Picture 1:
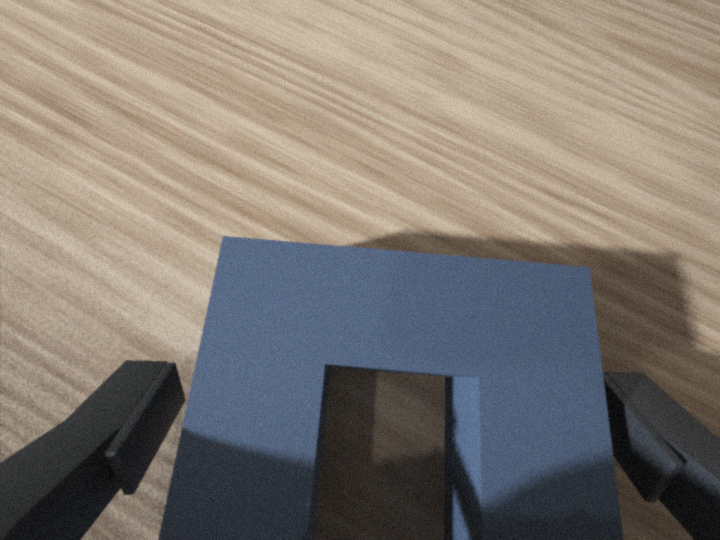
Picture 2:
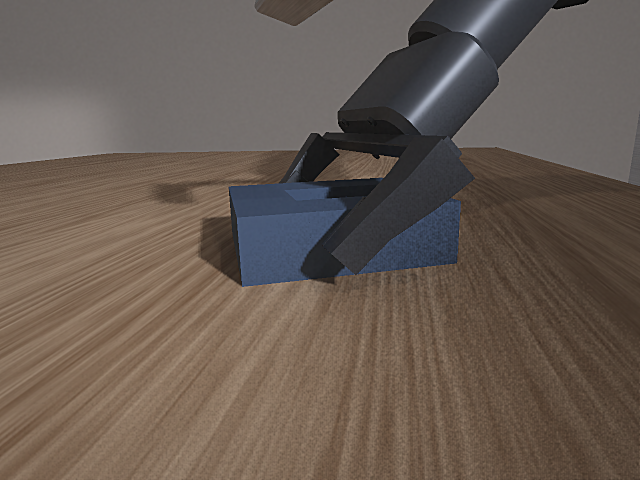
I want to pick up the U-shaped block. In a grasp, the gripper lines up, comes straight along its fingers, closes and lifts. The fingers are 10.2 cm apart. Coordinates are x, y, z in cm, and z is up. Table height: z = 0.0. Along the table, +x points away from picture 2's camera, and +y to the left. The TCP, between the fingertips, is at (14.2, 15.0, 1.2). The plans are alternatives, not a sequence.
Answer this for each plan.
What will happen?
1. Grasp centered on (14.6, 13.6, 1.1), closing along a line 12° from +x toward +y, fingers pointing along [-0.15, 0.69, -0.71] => It's held firmly, and lifts cleanly.
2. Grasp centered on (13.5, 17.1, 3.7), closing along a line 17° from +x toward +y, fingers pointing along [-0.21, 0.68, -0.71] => The fingers miss it, and close on air.
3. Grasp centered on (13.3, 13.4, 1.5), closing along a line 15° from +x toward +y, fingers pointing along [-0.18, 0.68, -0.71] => A finger hits the U-shaped block on the way in.
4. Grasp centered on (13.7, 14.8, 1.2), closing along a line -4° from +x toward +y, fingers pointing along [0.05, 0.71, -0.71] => A finger hits the U-shaped block on the way in.
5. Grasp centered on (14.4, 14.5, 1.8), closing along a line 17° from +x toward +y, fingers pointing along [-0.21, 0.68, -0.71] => It's held firmly, and lifts cleanly.
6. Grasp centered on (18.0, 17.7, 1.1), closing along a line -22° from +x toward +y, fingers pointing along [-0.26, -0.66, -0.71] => It slips out as the fingers close.
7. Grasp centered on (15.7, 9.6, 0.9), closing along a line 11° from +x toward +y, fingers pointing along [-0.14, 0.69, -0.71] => It's held firmly, and lifts cleanly.
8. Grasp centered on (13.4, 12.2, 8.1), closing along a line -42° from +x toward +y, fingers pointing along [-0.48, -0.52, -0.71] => The fingers miss it, and close on air.
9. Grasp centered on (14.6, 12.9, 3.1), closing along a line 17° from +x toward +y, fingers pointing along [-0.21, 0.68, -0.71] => It slips out as the fingers close.
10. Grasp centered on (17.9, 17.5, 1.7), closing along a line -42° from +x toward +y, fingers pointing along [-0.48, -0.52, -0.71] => It slips out as the fingers close.
